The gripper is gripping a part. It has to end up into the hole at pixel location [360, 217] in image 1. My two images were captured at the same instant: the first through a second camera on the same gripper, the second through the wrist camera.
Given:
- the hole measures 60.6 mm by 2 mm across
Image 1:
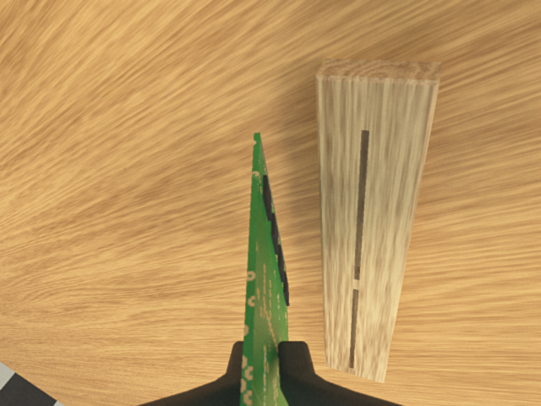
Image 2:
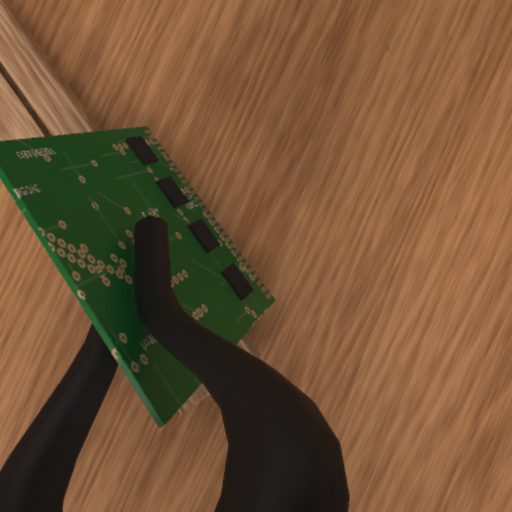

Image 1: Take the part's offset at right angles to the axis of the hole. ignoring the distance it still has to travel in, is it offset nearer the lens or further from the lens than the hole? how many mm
further from the lens, 6.2 mm
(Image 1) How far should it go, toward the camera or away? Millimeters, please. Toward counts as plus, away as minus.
+6.2 mm
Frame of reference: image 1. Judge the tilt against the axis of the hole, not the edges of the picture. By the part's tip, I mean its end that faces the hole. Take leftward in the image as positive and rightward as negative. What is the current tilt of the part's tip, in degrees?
21°
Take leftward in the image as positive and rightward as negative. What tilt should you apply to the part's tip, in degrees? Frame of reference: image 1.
-21°
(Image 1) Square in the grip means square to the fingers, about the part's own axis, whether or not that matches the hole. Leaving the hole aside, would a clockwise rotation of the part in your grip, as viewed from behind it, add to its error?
No
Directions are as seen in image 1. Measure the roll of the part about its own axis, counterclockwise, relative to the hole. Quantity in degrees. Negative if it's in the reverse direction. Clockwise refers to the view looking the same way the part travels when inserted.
+1
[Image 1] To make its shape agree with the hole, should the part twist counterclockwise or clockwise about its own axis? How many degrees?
clockwise, 1 degree
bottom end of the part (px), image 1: (272, 211)
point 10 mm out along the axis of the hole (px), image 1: (353, 241)
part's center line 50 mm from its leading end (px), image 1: (273, 376)
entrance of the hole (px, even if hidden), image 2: (133, 257)
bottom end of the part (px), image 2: (206, 210)
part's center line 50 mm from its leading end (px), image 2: (118, 251)
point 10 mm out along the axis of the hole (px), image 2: (127, 261)
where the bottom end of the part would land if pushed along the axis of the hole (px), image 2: (207, 210)
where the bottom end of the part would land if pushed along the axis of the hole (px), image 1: (278, 199)
